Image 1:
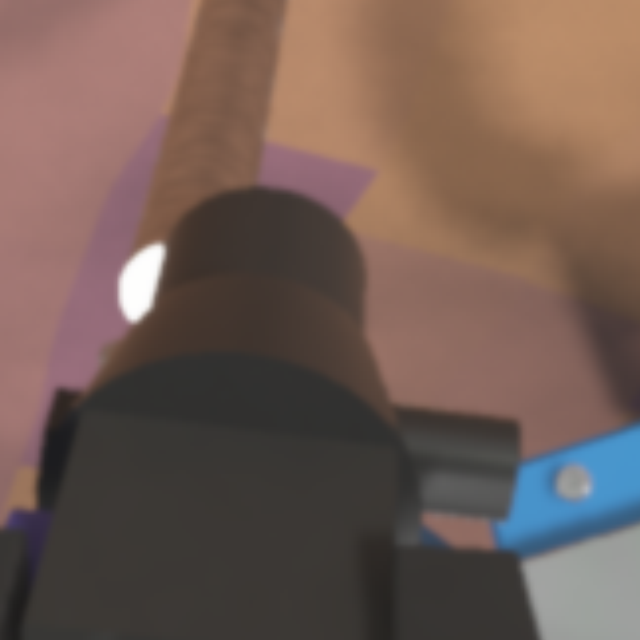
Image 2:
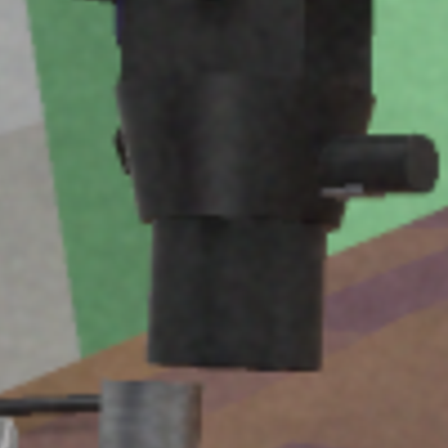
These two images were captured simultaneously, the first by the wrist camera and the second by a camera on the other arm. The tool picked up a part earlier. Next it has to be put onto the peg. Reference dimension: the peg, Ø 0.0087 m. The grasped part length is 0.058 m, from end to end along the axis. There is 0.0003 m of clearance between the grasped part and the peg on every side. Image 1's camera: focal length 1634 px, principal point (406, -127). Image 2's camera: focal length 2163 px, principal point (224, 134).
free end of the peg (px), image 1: (180, 294)
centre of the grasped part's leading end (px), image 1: (263, 273)
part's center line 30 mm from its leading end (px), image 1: (217, 592)
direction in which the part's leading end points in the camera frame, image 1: [0.00, -0.36, 0.93]
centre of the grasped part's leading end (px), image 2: (233, 369)
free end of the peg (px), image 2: (152, 381)
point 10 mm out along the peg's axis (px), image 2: (157, 264)
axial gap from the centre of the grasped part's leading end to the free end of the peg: 0.0014 m
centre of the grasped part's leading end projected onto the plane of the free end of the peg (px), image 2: (232, 385)
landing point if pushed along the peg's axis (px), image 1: (264, 262)
